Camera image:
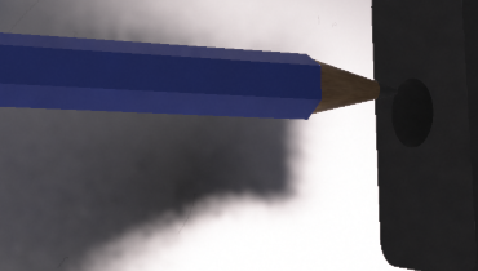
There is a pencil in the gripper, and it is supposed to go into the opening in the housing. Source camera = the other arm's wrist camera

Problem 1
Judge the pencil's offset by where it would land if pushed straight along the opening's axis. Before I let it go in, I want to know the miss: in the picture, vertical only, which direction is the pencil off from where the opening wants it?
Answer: Up
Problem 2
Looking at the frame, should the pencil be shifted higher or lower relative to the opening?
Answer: Lower
